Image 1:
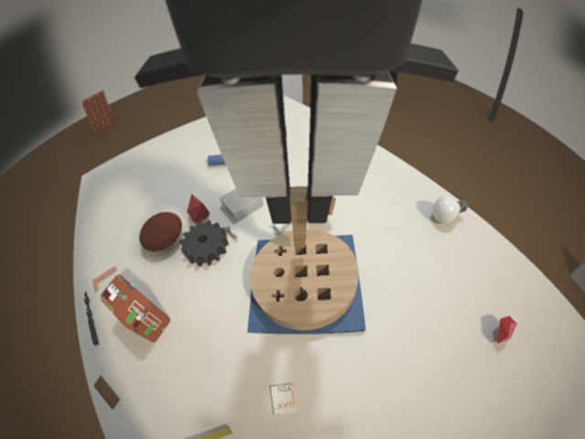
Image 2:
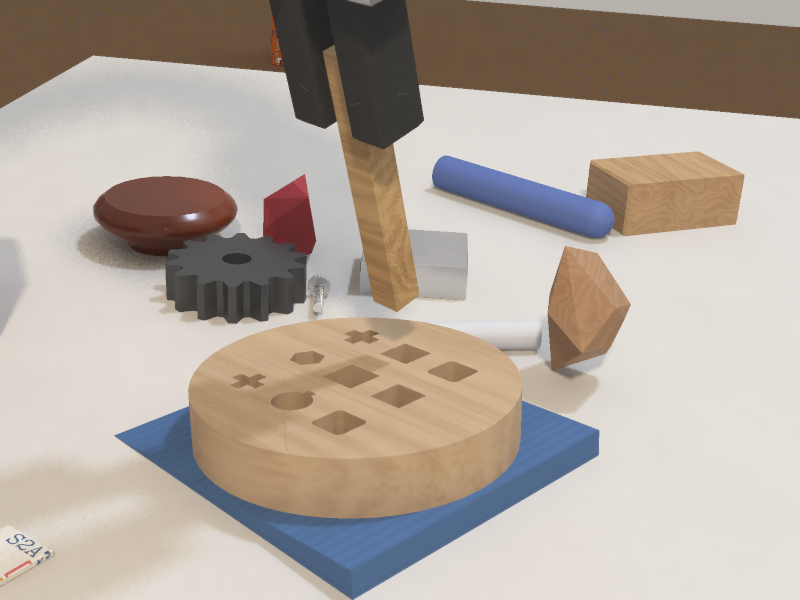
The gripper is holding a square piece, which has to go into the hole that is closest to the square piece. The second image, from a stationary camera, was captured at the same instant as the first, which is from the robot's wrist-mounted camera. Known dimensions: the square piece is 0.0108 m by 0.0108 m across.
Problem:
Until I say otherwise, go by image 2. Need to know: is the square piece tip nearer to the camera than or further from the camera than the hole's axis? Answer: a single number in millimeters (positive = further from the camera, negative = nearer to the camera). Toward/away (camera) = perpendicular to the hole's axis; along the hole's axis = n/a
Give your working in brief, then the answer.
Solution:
Image 2: tip at (396, 298), hole at (405, 353)
Image 1: tip at (299, 241), hole at (300, 250)
Let g be the gap along the axis, d the offset away from image 2's camera, and s the offset to the right in image 2
s ≈ -2.9 mm
In image 2 it looks 18.2 mm out along the axis: 0.92 g + 0.4 d = 18.2
In image 1 it looks 0.3 mm across the axis (right is positive): -0.6 d + 0.8 s = 0.3
Solving: g = 21.7 mm, d = -4.4 mm
=> -4.4
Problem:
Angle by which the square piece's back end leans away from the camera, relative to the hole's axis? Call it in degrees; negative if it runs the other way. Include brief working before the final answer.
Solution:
If it were straight, the square piece would be seen about 69° from end-on
It's seen about 54° from end-on
Its back end leans 69 - 54 = 15° nearer to the camera, so its tip points further from the camera
=> -15
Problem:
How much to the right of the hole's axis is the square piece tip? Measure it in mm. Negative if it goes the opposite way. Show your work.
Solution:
Tip at (396, 298), hole at (405, 353)
Gap along the axis ≈ 21.8 mm
Pushed straight in, it lands at (397, 358)
Its miss has a component of 8.6 px to the left
Scale that way ≈ 2.97 px/mm
Offset = 8.6 / 2.97 = 2.9 mm
=> -2.9
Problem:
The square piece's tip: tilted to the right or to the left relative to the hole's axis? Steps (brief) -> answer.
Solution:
Tip at (396, 298)
50 mm back along its center line: (371, 168)
If it were straight, that would be at (395, 149)
The difference has a component of 23.1 px to the left
At about 3.24 px/mm, that's 23.1 / 3.24 = 7.1 mm
Its back end leans asin(7.1 / 50) = 8° that way, so its tip points to the right
=> Right
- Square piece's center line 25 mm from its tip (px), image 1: (299, 232)
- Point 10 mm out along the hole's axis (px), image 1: (299, 244)
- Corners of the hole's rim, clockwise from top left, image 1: (294, 245), (306, 244), (306, 254), (294, 255)
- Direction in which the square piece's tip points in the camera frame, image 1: [0.02, 0.43, 0.90]
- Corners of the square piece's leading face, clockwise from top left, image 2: (373, 301), (395, 284), (419, 294), (397, 312)
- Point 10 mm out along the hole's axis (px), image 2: (405, 326)
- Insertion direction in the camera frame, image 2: [0.01, 0.93, 0.36]
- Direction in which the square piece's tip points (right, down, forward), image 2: [0.15, 0.79, 0.60]
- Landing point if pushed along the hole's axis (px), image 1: (301, 254)
